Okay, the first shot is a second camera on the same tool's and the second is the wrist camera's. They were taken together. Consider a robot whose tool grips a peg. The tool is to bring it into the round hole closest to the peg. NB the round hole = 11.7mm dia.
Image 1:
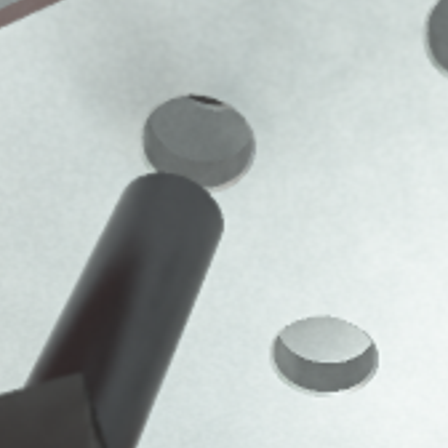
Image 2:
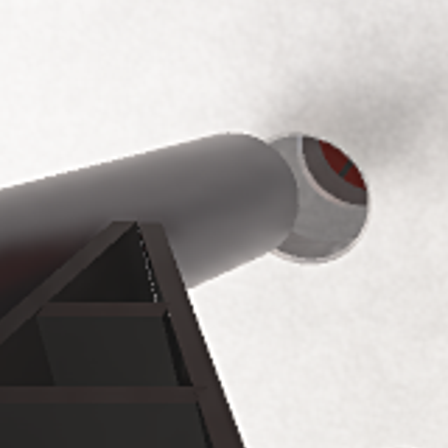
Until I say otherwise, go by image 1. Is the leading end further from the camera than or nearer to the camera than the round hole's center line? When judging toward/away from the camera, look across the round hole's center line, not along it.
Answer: further
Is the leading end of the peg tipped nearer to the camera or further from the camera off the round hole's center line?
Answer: nearer
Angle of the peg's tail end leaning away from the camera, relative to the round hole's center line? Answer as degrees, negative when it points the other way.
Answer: +4
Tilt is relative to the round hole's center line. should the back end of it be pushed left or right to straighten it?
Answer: right
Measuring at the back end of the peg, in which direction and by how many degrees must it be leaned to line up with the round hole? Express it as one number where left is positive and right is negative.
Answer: -7°
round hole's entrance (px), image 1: (196, 145)
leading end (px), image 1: (170, 217)
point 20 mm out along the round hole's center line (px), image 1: (169, 260)
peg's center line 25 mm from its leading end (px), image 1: (94, 385)
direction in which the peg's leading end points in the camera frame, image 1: [0.32, -0.61, 0.72]
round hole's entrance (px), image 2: (303, 199)
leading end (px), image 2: (234, 197)
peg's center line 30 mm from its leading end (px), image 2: (73, 253)
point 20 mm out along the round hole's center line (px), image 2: (223, 267)
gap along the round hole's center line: 8 mm
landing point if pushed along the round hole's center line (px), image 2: (266, 172)
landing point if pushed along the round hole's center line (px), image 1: (181, 173)
